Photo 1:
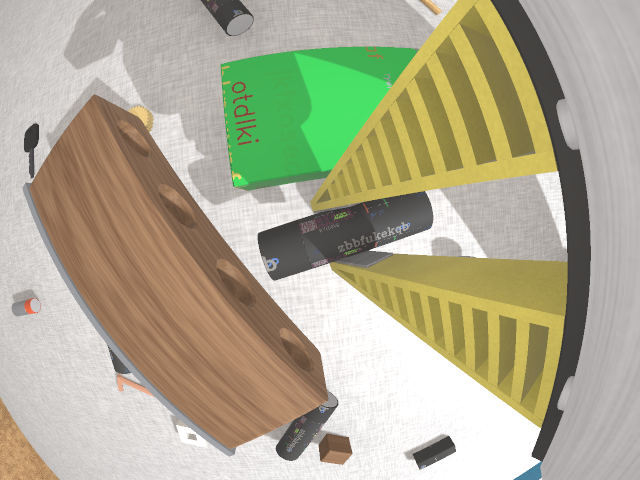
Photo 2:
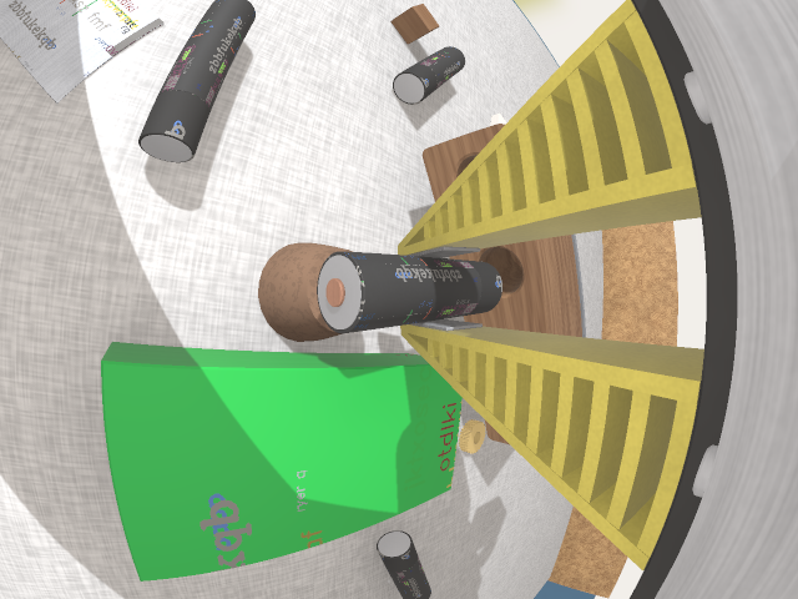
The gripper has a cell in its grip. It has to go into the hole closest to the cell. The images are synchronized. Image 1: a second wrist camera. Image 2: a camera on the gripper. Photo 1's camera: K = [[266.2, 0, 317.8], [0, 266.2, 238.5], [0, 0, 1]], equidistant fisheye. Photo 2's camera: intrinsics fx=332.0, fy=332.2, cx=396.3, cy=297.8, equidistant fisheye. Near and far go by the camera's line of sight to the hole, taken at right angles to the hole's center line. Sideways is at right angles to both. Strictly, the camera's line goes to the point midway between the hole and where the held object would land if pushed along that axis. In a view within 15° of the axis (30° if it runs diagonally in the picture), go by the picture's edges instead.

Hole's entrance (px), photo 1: (236, 282)
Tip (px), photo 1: (266, 256)
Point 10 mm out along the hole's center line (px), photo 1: (254, 268)
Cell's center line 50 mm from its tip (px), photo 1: (380, 219)
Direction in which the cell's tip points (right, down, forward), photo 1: [-0.95, 0.31, -0.02]
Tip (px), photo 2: (480, 287)
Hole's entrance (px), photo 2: (498, 272)
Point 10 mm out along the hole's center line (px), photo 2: (488, 279)
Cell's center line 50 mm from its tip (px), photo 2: (393, 290)
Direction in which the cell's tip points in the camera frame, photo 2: [0.70, -0.04, 0.71]
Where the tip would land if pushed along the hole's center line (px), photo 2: (498, 273)
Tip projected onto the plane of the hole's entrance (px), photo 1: (235, 280)
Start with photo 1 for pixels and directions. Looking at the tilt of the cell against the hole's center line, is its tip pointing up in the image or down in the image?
Up
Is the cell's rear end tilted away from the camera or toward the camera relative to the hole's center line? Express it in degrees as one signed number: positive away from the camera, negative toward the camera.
0.8
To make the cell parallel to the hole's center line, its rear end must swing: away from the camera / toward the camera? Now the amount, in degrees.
Toward, 0.8°
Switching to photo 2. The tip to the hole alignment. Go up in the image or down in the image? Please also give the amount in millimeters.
Up, 0.4 mm
